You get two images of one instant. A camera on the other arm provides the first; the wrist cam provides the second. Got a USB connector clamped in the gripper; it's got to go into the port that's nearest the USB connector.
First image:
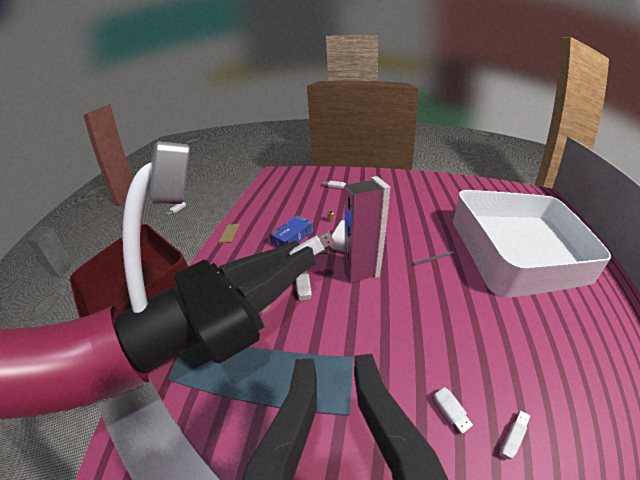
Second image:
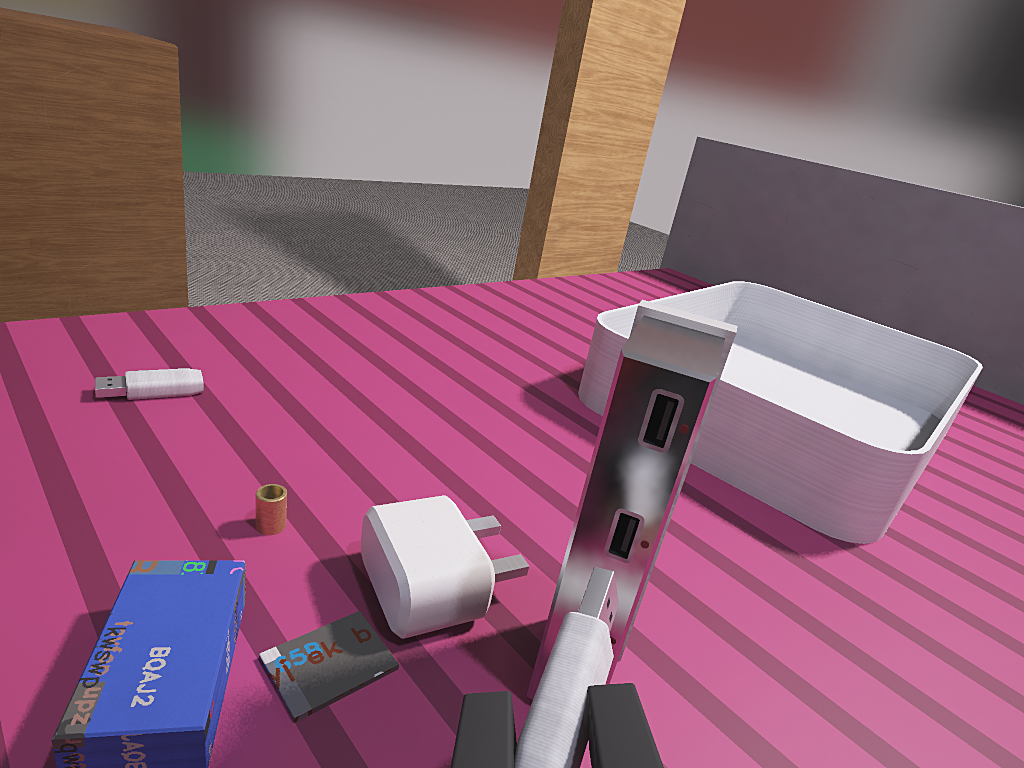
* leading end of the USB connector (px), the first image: [331, 236]

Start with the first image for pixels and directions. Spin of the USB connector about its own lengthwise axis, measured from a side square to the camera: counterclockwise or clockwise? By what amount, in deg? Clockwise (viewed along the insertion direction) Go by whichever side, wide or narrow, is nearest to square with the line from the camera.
Hard to tell from this view: probably between 55.0 degrees clockwise and 17.0 degrees clockwise. I'd look again from closer, or from another side.
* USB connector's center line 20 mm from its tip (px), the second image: [577, 671]

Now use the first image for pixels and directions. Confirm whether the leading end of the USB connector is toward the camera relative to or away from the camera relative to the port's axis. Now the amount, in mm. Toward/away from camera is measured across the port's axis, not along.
away, 0.4 mm

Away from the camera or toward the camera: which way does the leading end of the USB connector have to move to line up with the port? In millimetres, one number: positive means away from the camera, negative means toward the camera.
-0.4
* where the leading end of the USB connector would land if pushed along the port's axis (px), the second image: [623, 538]
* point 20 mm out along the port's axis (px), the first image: [329, 236]
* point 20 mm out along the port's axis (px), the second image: [605, 588]
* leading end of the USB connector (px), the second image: [606, 584]

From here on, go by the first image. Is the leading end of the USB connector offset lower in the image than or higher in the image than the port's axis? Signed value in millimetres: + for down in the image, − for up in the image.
0.6

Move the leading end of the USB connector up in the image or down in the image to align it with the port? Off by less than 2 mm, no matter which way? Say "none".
none
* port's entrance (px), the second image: [623, 536]
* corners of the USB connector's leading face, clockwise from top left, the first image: [328, 230], [329, 232], [334, 242], [333, 240]
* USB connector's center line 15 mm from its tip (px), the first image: [318, 244]
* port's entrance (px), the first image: [348, 231]
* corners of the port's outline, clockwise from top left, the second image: [620, 512], [640, 519], [627, 559], [608, 552]

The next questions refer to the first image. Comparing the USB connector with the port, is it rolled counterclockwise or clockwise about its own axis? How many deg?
counterclockwise, 14.8 degrees
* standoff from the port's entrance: 18.0 mm
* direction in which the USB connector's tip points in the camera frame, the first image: [0.87, -0.49, 0.00]
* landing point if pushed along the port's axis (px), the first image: [348, 232]

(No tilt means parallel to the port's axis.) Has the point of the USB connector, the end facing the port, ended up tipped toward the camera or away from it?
Toward the camera

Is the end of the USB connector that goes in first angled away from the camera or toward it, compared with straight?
toward

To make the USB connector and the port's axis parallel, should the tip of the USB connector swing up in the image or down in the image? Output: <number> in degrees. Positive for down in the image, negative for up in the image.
15.6

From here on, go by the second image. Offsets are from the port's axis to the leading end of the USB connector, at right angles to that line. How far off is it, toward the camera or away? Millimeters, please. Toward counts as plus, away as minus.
-0.7 mm

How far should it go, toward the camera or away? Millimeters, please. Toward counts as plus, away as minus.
+0.7 mm
